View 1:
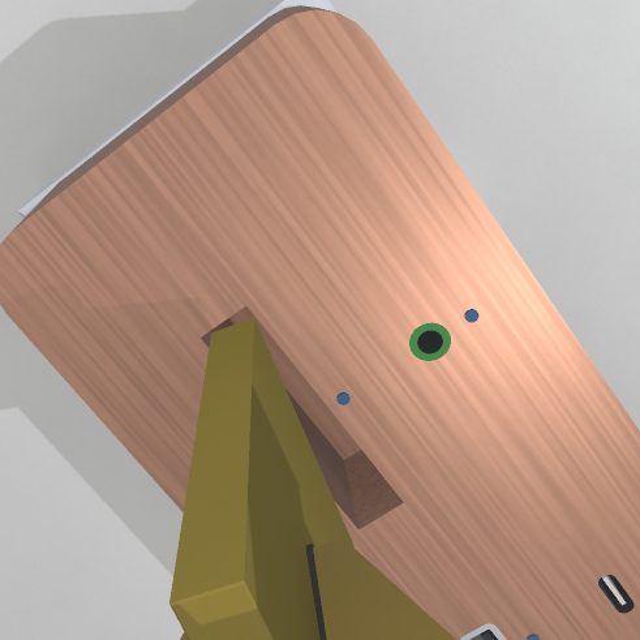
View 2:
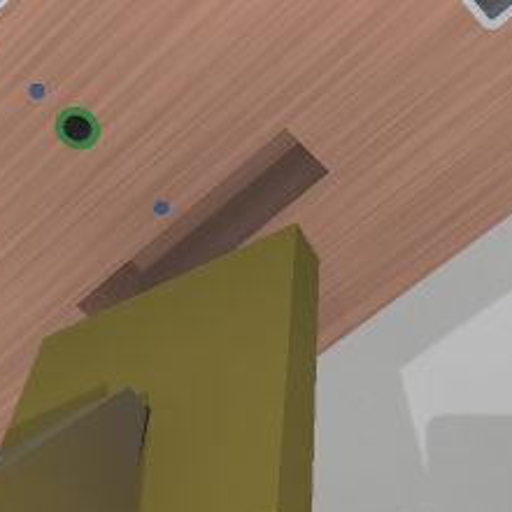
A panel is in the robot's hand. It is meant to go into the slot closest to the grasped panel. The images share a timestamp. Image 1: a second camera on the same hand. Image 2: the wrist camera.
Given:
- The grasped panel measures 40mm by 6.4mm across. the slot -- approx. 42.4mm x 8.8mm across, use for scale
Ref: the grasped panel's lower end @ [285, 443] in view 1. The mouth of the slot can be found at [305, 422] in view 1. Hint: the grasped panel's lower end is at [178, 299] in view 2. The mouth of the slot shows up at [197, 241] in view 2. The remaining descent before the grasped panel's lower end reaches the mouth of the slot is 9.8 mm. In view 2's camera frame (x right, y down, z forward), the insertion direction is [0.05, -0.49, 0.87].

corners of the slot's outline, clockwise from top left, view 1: [200, 337], [246, 305], [403, 502], [358, 529]
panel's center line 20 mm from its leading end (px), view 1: [288, 526]
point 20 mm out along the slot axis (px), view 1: [315, 493]
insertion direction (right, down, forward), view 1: [0.04, -0.33, 0.94]
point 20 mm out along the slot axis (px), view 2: [177, 315]
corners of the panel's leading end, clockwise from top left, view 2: [43, 337], [296, 221], [319, 259], [69, 370]
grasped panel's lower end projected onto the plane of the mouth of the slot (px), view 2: [187, 264]
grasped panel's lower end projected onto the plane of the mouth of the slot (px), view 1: [282, 411]
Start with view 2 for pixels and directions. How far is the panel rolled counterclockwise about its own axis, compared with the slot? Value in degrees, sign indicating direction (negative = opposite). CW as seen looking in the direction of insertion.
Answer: -14
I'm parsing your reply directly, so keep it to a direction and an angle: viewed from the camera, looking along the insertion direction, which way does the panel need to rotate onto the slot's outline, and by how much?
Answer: counterclockwise 14°
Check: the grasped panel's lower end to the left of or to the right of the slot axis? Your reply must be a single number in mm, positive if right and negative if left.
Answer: -0.5
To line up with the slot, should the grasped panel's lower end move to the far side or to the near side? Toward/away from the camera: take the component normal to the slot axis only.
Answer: near side
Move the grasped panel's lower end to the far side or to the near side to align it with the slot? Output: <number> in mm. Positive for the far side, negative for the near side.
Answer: -4.0
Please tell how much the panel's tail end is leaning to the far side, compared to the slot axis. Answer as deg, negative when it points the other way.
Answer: +1
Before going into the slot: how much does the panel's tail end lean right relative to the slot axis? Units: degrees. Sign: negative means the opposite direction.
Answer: +1
